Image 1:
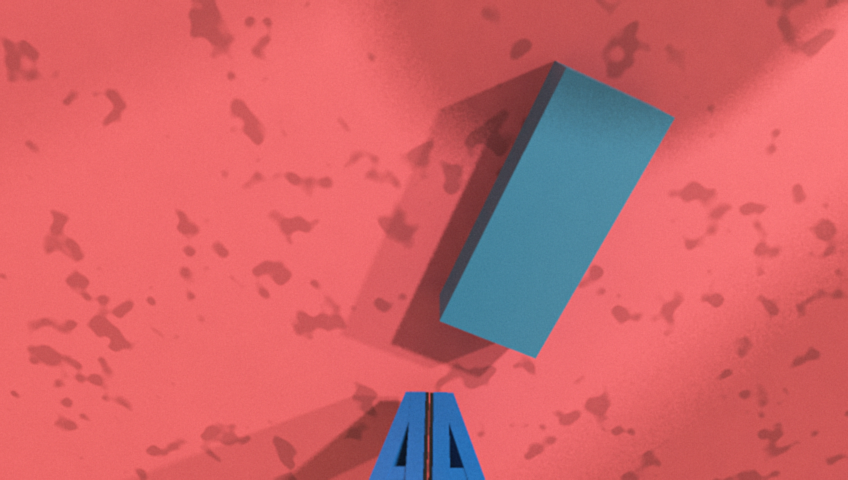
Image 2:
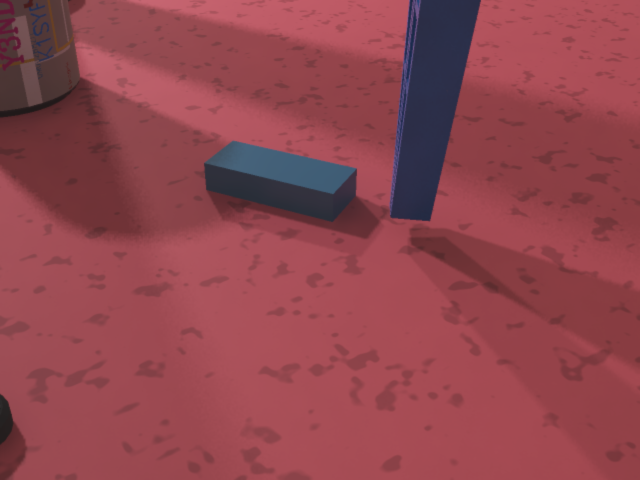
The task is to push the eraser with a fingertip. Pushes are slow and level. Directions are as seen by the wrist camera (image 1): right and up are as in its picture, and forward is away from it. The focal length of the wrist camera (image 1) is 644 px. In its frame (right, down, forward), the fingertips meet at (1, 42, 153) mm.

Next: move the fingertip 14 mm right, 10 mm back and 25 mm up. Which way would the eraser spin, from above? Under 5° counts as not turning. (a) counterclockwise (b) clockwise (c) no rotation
c
